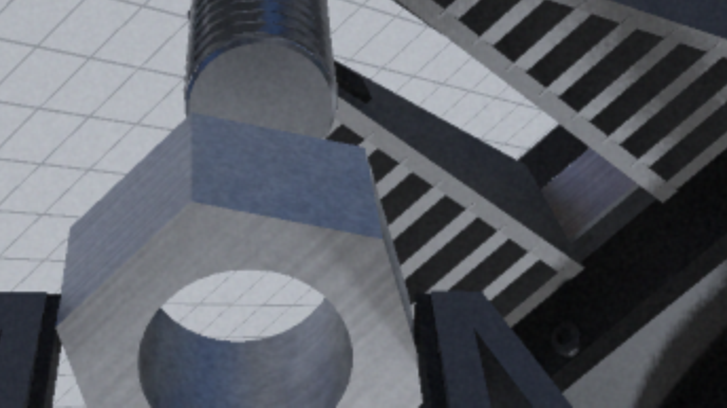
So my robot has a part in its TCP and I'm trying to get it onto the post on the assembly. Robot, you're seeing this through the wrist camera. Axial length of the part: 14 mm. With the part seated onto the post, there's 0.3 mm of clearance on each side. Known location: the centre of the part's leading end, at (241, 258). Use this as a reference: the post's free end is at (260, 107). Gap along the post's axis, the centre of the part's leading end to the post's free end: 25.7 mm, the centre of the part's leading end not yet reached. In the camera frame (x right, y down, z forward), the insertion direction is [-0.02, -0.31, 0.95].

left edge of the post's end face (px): (189, 108)
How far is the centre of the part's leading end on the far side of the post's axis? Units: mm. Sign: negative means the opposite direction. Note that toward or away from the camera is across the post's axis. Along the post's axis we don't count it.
-0.2
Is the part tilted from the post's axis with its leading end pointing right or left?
left
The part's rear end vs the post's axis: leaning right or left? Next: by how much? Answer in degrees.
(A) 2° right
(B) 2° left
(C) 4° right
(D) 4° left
A
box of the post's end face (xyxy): [189, 43, 331, 170]
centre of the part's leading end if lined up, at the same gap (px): (263, 260)
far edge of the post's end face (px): (260, 170)
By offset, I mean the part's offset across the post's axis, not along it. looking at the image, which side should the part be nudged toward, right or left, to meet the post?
right
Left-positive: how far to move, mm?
-1.9 mm
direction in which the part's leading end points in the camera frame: [-0.05, -0.30, 0.95]
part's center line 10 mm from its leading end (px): (244, 333)
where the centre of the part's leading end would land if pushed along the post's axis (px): (242, 106)
